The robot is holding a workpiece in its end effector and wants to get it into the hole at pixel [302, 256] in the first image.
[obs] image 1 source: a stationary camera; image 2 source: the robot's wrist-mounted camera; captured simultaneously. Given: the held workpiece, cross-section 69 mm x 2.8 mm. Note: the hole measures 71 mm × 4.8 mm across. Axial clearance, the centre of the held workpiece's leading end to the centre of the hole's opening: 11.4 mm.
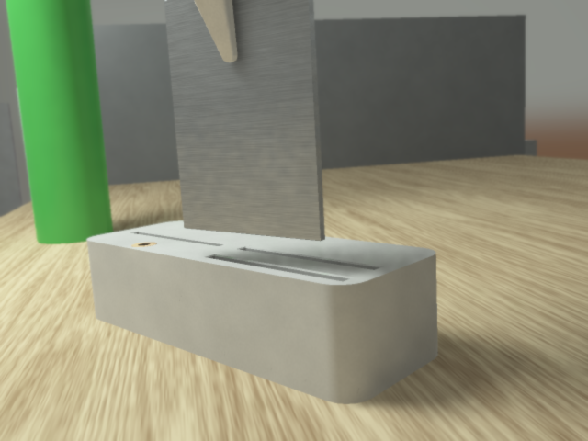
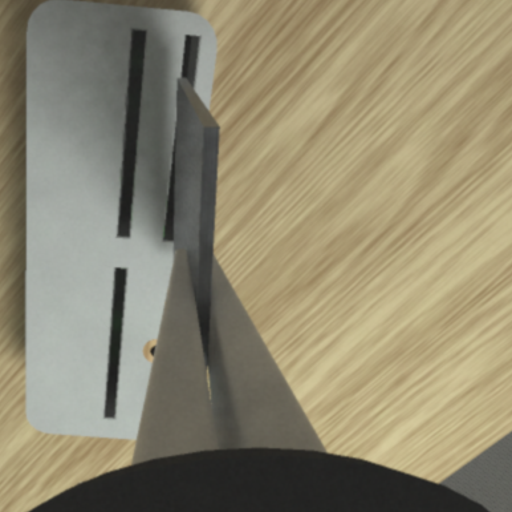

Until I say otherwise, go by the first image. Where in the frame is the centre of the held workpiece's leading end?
[248, 233]
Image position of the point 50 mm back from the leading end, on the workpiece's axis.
[238, 99]
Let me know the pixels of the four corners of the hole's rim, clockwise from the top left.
[237, 248], [245, 246], [381, 266], [373, 269]
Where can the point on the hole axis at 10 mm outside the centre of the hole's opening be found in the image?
[301, 231]
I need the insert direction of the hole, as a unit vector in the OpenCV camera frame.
[0.06, 0.99, 0.16]
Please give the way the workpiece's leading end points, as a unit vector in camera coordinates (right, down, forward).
[0.06, 0.99, 0.16]
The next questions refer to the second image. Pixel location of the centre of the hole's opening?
[130, 141]
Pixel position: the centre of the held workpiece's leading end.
[178, 185]
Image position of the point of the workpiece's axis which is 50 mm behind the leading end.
[189, 237]
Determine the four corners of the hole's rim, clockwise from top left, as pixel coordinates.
[131, 29], [146, 30], [129, 237], [116, 236]
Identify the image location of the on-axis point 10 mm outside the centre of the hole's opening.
[129, 147]
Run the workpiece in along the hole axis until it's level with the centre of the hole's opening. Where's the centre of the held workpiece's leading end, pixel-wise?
[177, 177]
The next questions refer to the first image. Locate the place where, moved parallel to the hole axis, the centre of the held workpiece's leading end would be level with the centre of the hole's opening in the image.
[250, 262]
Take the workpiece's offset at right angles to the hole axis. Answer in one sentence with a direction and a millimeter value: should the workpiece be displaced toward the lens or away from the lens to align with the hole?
It should be displaced 4.4 mm away from the lens.
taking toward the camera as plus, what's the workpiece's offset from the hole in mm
+4.4 mm
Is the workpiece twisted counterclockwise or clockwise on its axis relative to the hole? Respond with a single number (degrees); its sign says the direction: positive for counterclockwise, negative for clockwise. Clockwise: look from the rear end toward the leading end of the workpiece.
5
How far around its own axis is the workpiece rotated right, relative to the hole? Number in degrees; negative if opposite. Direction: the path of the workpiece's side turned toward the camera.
5
